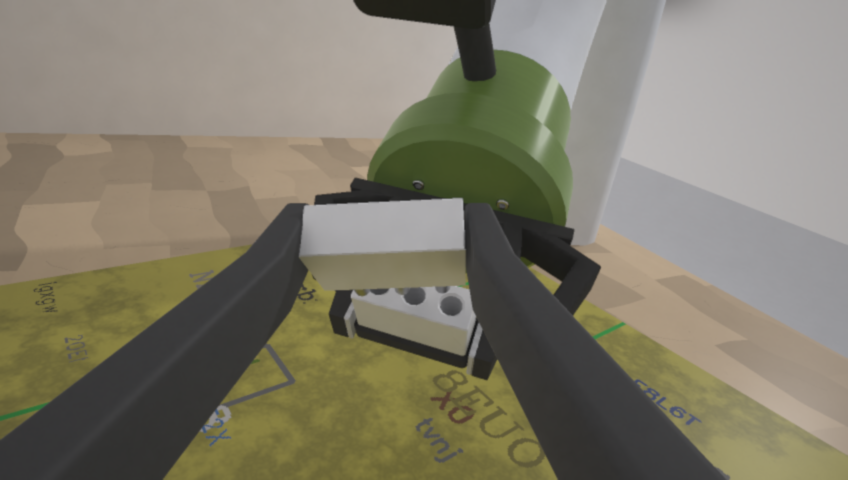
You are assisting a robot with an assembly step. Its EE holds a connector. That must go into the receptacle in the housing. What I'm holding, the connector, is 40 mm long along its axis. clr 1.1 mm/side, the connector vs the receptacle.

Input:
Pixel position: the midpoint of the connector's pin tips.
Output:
(402, 287)
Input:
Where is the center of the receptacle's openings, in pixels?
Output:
(414, 294)
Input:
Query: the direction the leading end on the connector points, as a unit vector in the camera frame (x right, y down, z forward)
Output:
[0.08, 0.44, 0.90]
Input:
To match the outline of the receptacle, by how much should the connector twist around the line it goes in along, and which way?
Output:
Clockwise, 18°.
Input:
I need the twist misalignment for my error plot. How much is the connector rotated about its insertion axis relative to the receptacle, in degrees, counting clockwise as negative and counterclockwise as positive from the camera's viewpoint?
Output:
18°
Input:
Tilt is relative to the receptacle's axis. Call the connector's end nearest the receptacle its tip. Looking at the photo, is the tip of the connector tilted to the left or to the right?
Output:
To the right.
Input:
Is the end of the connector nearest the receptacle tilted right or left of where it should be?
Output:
right
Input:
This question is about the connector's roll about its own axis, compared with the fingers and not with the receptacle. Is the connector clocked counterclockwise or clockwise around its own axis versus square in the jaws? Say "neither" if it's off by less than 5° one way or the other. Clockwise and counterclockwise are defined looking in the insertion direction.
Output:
neither
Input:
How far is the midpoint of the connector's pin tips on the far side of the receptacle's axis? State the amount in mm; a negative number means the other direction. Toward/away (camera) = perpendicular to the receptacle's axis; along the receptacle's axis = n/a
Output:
-1.9
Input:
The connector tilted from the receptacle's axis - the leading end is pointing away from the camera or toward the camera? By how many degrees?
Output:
Away, 11°
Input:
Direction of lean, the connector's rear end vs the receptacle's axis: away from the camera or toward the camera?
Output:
Toward
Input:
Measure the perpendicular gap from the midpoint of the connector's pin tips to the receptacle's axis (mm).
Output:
4.0 mm
